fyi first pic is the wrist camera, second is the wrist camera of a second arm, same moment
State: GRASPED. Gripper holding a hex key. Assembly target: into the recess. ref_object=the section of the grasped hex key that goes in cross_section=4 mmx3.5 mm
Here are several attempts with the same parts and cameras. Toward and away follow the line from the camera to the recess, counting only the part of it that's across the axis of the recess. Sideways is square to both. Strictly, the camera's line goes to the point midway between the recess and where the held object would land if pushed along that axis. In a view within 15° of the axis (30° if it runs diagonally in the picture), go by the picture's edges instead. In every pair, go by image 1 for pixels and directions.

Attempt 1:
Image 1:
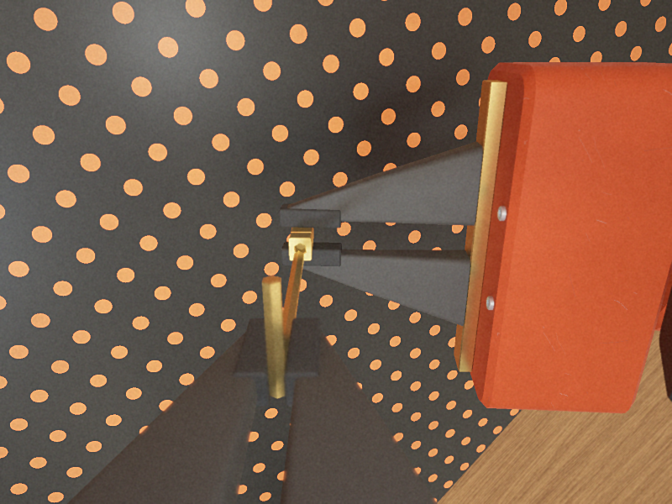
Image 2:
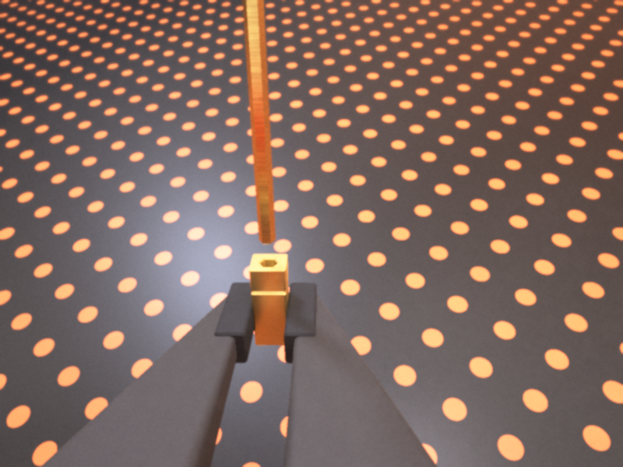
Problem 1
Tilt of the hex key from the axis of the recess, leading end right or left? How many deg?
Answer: 0°

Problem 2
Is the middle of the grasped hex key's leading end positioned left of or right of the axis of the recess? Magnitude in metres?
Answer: 0.000 m

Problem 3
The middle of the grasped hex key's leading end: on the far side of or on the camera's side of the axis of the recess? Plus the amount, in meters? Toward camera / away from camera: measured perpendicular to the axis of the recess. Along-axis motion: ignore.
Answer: 0.000 m

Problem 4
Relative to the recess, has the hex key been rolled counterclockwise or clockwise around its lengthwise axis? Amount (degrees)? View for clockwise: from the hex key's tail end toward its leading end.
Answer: 0°

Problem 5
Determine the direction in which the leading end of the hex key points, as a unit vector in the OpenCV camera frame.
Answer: [0.00, -0.38, 0.92]

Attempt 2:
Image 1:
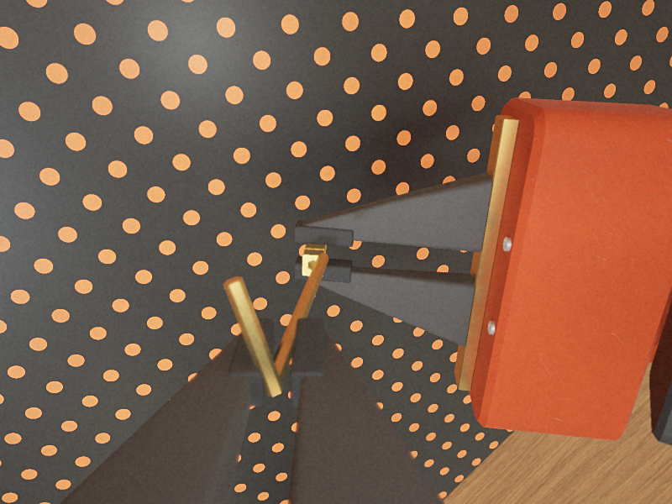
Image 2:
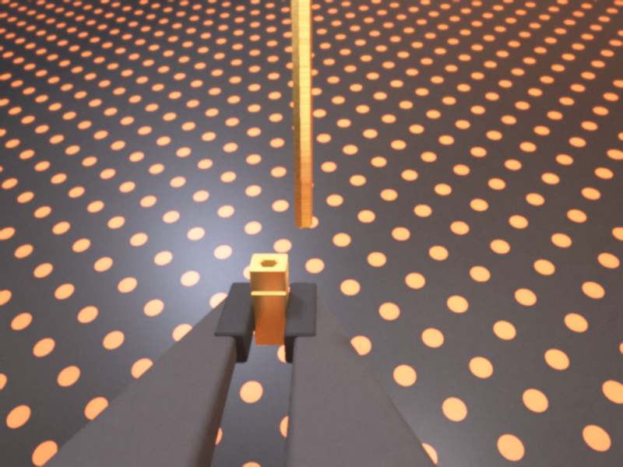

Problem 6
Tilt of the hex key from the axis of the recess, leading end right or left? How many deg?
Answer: right, 6°

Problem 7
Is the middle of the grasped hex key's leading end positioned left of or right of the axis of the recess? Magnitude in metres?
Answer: right, 0.003 m

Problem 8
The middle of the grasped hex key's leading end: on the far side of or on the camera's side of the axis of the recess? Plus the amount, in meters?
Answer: camera's side, 0.009 m

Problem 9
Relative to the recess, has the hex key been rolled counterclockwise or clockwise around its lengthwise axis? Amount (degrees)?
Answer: counterclockwise, 18°

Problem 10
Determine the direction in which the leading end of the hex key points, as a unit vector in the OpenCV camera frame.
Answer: [0.13, -0.37, 0.92]

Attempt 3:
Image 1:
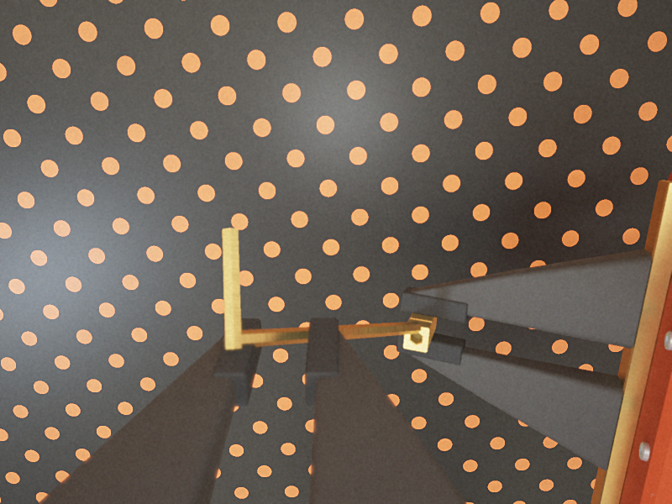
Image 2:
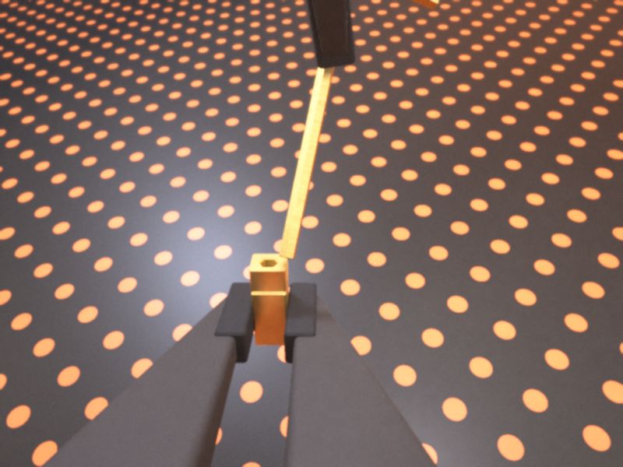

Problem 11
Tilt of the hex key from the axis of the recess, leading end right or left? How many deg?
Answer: right, 29°

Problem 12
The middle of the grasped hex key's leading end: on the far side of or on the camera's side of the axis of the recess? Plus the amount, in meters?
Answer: camera's side, 0.004 m

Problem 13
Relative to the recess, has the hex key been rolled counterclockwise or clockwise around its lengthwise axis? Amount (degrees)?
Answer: counterclockwise, 18°

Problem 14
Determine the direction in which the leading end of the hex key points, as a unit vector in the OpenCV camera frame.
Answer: [0.69, 0.07, 0.72]
